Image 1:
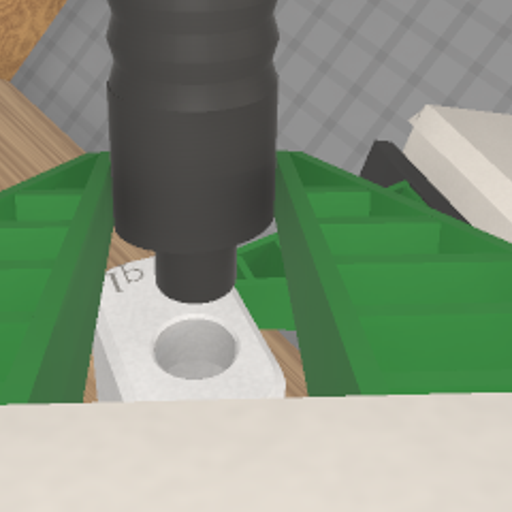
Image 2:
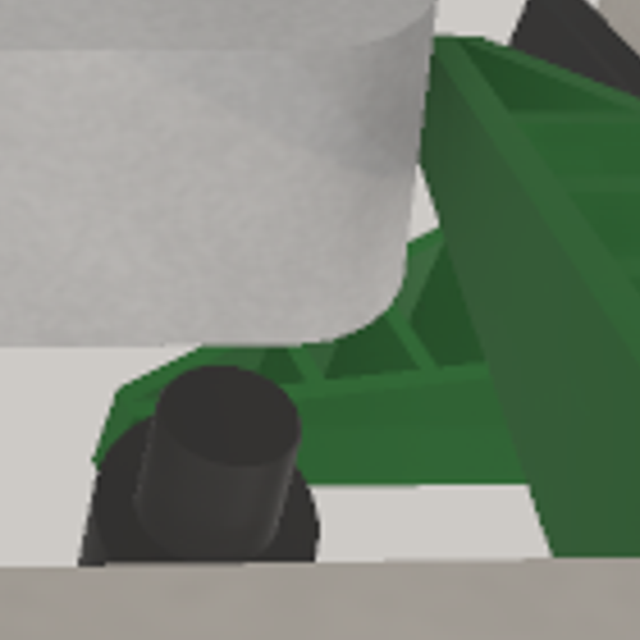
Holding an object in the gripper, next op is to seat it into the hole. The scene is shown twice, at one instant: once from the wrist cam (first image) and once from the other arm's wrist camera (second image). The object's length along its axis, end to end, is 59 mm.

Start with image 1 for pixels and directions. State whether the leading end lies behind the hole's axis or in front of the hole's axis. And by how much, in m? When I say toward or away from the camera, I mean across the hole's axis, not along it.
0.0050 m in front
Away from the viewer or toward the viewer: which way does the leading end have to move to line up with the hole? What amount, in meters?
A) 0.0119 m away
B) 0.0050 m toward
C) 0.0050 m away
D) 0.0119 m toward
C
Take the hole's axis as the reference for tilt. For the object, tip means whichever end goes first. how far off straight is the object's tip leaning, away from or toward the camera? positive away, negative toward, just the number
-9°
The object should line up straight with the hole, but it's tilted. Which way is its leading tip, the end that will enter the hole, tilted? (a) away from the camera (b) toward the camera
b
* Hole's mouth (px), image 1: [195, 345]
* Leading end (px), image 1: [195, 281]
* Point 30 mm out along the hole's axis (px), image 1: [193, 162]
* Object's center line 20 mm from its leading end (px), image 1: [194, 130]
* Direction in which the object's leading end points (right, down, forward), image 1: [-0.02, 0.91, 0.42]
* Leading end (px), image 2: [230, 414]
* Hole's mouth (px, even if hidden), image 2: [161, 245]
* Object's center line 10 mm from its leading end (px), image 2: [203, 521]
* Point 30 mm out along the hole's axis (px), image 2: [153, 574]
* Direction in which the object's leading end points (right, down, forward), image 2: [0.18, -0.83, -0.53]
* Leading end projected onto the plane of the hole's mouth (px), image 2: [240, 229]
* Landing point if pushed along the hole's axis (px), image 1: [196, 373]
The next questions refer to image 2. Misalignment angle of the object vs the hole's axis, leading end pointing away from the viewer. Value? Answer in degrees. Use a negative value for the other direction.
+3
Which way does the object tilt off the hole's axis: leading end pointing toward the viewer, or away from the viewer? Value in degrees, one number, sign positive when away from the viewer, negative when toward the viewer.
+3
